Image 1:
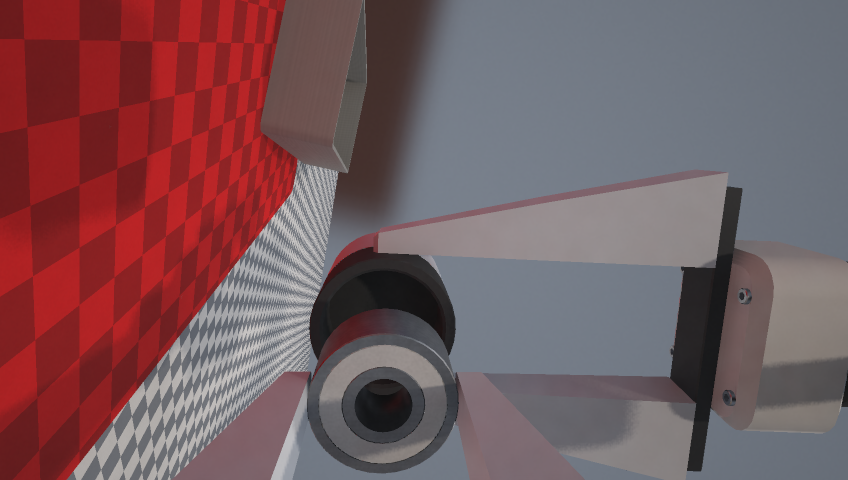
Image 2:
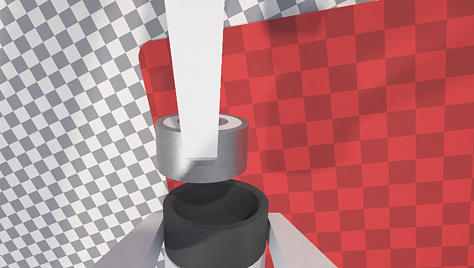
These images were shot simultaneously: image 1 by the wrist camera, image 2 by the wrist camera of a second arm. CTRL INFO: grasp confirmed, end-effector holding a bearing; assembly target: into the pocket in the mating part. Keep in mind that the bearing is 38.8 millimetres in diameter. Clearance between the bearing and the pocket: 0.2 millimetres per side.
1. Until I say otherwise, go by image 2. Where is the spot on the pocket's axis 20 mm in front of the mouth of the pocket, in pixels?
(217,158)

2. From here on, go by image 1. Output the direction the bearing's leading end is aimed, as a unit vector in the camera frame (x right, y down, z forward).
[-0.07, -0.17, 0.98]

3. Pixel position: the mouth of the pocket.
(383,329)

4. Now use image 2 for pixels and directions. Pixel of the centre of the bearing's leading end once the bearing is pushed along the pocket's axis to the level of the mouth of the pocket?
(202,200)

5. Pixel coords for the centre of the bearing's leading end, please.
(202,163)

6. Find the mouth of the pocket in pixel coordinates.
(216,199)

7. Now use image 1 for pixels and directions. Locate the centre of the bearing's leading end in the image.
(384,371)

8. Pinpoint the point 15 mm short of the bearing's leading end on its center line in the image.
(383,397)

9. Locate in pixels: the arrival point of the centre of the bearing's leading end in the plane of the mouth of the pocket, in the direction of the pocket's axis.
(384,347)

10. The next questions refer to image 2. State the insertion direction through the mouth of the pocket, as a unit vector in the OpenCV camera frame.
[-0.03, 0.97, 0.25]

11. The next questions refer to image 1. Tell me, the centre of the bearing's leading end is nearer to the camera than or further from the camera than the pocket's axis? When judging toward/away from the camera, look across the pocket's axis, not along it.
further

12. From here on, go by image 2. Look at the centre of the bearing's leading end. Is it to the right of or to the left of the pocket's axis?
left

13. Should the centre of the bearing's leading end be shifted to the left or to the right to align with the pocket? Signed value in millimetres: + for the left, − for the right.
-6

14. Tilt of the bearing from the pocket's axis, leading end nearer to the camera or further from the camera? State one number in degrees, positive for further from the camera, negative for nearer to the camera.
0
